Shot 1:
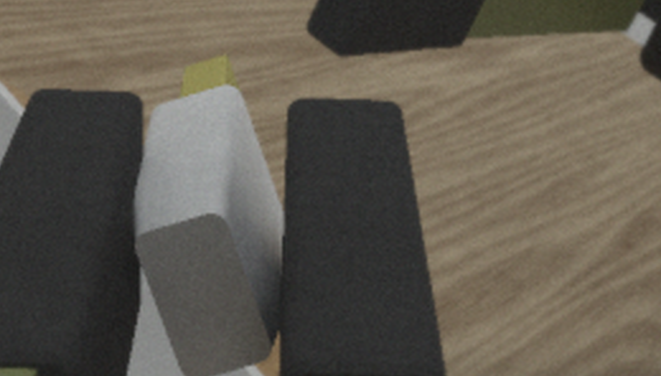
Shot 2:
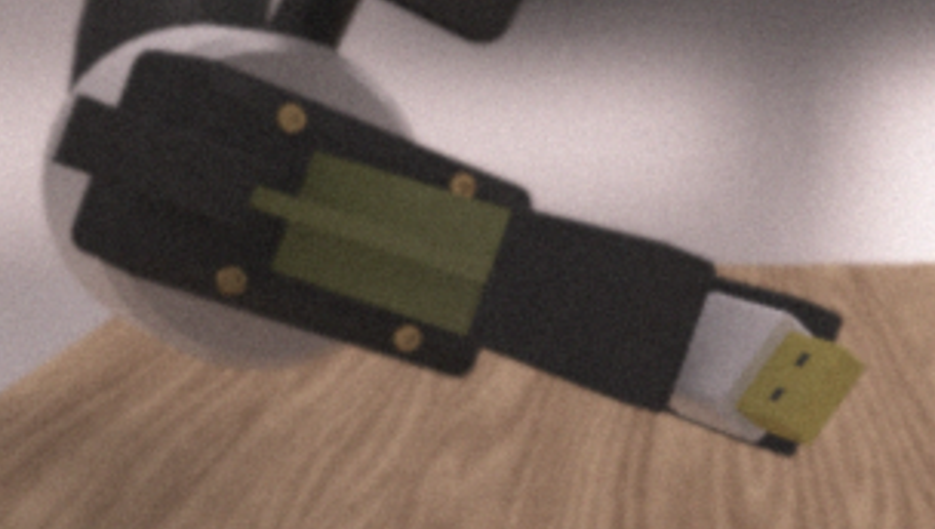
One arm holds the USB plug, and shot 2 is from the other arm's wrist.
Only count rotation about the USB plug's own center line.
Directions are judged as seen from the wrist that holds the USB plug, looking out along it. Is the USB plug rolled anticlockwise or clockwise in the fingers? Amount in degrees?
Anticlockwise, 19.9°
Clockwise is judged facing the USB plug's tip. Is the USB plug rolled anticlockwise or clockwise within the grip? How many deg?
Clockwise, 19.9°
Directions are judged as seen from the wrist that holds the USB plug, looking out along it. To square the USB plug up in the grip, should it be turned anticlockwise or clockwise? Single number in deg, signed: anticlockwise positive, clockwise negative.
-19.9
